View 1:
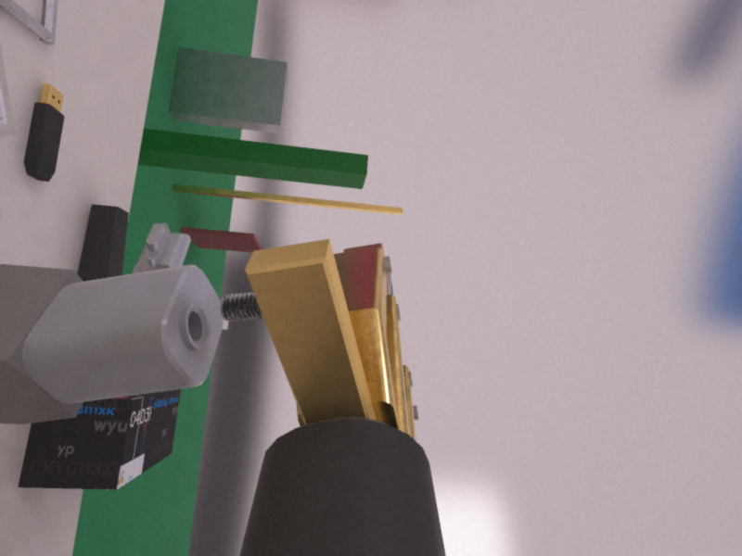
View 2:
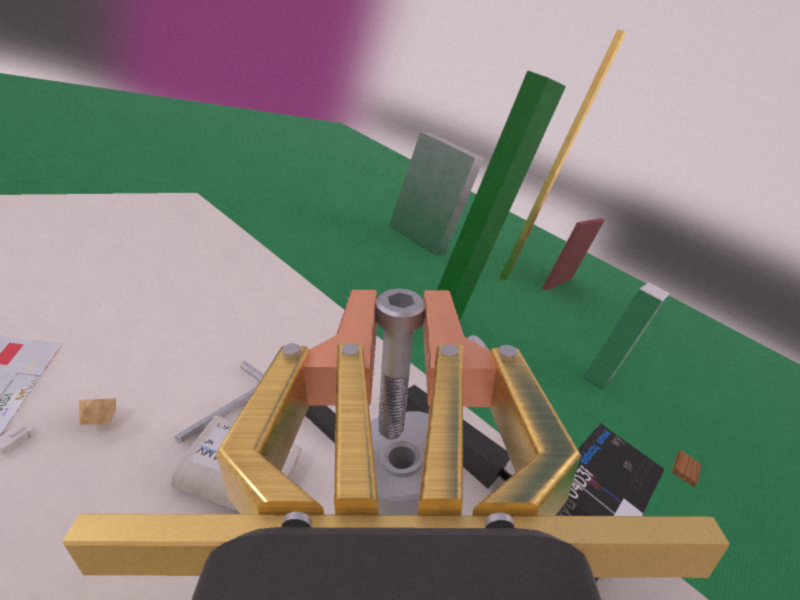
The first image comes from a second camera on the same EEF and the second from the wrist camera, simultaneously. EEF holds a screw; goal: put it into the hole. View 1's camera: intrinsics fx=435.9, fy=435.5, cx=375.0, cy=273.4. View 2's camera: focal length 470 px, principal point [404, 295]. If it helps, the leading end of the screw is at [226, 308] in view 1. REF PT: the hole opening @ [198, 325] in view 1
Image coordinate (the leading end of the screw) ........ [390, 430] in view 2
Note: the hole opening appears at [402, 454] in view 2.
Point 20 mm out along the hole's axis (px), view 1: [252, 317]
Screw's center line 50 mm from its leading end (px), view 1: [367, 295]
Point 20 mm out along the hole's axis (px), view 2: [402, 417]
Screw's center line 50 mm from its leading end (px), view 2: [399, 322]
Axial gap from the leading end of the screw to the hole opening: 11 mm
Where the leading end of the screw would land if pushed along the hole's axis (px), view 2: [390, 450]
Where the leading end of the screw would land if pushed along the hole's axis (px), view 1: [195, 312]
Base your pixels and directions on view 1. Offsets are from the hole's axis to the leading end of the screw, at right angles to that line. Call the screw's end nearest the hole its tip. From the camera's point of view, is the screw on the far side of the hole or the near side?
The near side
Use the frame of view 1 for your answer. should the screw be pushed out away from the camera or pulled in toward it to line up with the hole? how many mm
pushed out away from the camera, 1 mm
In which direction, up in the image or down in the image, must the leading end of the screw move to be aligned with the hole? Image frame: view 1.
Down
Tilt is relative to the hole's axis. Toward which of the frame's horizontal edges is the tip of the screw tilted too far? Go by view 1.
Toward the top edge
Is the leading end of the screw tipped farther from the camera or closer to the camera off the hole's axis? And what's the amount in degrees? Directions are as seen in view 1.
Closer, 1°
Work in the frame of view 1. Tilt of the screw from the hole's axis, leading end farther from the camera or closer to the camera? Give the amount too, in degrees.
Closer, 1°
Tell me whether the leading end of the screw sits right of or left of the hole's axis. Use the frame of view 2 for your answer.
Left
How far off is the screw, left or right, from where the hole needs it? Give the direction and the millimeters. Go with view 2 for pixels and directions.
4 mm left
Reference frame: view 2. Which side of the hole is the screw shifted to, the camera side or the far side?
The far side, 2 mm.
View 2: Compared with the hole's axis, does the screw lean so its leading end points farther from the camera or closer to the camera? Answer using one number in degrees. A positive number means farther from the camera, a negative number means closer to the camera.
1
